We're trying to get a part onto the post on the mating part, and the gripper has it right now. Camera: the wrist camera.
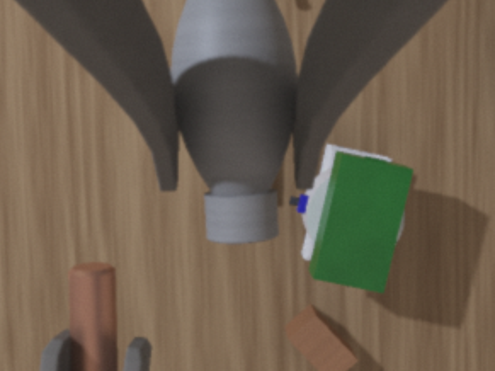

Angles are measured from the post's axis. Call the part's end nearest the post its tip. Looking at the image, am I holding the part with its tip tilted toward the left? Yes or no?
No

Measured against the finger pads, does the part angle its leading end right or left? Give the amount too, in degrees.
Right, 2°

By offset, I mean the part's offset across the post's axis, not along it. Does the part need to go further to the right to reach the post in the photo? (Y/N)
N

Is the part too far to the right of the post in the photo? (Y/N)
Y
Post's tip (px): [92, 266]
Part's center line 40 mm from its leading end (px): [231, 28]
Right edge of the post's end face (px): [111, 265]
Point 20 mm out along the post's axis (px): [89, 162]
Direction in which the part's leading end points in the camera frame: [0.06, 1.00, 0.06]
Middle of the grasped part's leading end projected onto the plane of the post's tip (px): [243, 261]
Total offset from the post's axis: 28.9 mm
